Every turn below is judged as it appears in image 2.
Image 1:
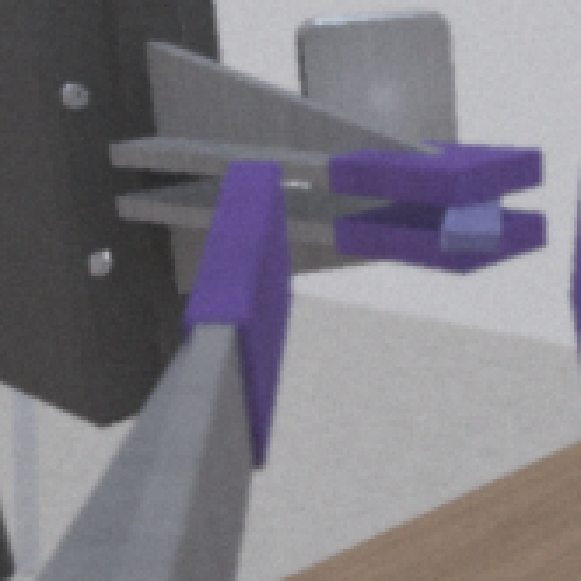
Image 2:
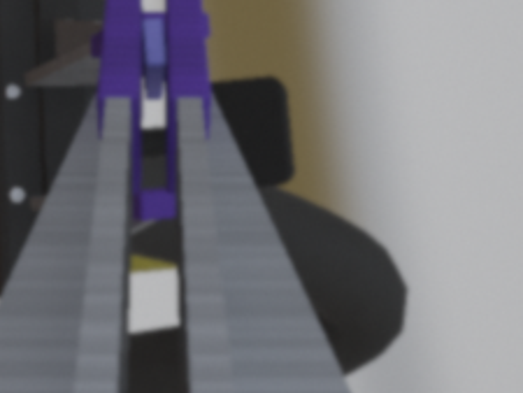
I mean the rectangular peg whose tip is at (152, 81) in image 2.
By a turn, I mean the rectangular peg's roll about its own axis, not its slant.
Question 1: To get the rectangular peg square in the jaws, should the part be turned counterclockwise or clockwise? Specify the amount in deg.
Clockwise, 5.6 degrees
